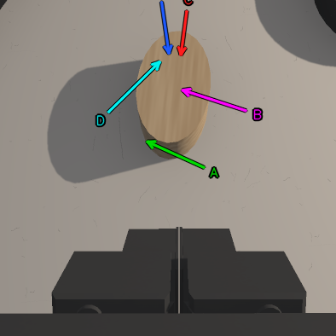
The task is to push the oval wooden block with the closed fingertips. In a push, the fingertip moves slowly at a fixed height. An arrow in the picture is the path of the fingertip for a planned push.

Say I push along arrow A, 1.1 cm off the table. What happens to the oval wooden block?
It slides, and turns clockwise by about 35° (seen from above).
